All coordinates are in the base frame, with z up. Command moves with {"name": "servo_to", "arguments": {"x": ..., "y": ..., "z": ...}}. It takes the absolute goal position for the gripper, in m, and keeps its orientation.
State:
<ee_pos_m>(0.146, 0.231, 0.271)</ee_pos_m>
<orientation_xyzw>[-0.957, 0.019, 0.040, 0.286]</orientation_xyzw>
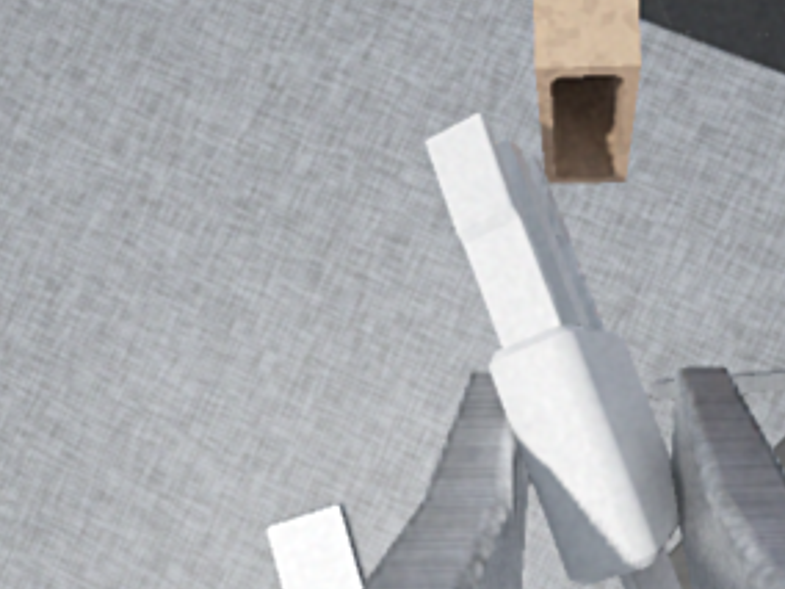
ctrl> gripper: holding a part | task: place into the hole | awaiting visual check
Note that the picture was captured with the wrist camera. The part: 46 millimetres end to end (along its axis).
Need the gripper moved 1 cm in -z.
{"name": "servo_to", "arguments": {"x": 0.146, "y": 0.231, "z": 0.261}}
